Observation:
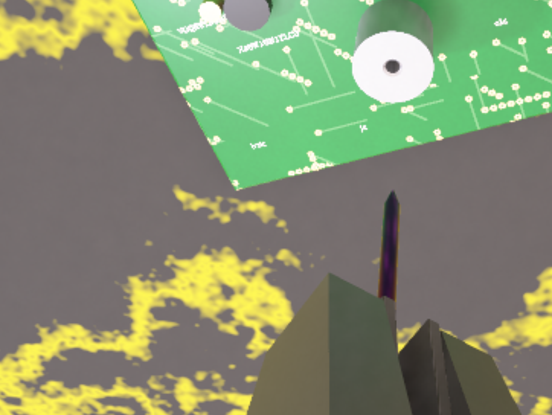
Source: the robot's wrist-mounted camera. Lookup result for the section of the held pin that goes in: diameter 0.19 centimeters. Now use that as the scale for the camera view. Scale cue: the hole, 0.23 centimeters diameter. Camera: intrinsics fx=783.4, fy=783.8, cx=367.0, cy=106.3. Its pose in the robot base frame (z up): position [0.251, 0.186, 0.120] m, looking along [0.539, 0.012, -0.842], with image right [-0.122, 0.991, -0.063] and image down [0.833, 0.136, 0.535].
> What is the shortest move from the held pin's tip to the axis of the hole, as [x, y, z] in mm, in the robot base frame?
[1.9, -0.9, 0.0]

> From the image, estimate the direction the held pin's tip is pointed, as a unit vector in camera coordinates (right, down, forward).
[0.06, -0.54, 0.84]

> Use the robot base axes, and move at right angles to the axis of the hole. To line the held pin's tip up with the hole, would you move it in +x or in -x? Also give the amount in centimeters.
+x, 0.19 cm

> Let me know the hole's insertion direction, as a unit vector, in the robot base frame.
[0.00, 0.00, -1.00]

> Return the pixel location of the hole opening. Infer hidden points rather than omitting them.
[392, 68]

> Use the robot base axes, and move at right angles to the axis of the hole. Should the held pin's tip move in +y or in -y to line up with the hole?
-y

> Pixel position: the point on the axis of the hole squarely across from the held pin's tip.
[382, 202]

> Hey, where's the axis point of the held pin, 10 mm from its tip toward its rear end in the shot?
[389, 248]

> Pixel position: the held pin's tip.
[392, 190]

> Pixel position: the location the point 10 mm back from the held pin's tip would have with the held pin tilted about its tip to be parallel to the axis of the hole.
[389, 248]

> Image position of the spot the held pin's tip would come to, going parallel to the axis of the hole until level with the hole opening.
[400, 58]
